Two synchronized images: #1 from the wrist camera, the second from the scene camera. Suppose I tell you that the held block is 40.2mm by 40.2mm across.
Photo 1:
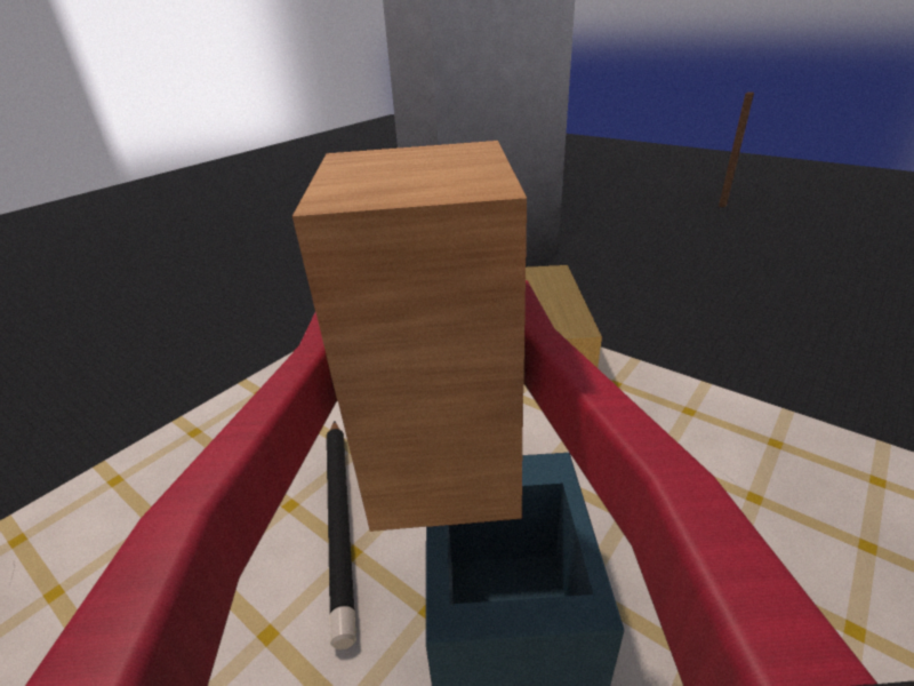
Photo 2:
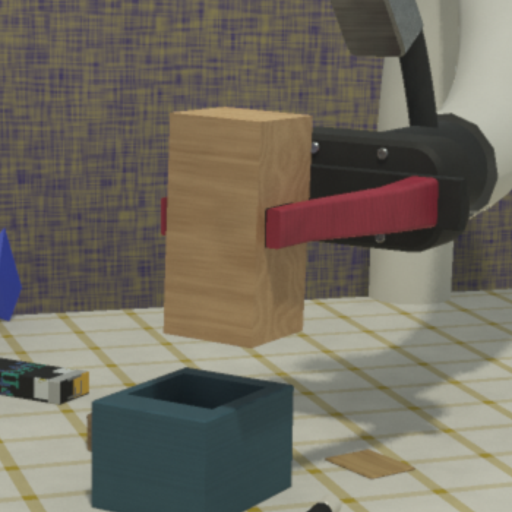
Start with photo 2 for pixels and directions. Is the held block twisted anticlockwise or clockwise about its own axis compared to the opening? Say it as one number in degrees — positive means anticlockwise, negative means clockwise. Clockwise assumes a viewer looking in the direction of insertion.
1
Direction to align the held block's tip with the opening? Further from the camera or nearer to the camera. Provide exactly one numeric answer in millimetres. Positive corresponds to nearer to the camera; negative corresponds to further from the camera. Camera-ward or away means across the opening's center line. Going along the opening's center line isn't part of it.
-15.3
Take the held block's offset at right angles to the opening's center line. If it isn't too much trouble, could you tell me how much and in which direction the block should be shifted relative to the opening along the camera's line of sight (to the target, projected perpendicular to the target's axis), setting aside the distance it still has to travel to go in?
15.3 mm away from the camera
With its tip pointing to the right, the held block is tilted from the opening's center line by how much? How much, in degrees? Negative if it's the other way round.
-1
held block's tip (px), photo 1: (442, 467)
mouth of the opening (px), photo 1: (512, 537)
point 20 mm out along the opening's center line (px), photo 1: (513, 495)
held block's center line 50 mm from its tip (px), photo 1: (427, 325)
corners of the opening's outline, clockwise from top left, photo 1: (445, 490), (562, 483), (593, 594), (449, 604)
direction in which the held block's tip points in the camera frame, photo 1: [0.06, 0.82, 0.57]
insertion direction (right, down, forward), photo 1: [0.04, 0.83, 0.55]
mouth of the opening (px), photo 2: (197, 390)
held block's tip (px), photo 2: (234, 332)
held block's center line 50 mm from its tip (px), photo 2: (238, 207)
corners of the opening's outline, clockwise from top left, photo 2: (126, 394), (183, 373), (266, 387), (212, 409)
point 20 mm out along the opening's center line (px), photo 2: (197, 342)
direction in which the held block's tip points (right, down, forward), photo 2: [-0.05, 0.98, 0.17]
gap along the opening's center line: 28.1 mm
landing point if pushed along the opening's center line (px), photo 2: (233, 400)
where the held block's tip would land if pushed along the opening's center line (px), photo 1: (447, 528)
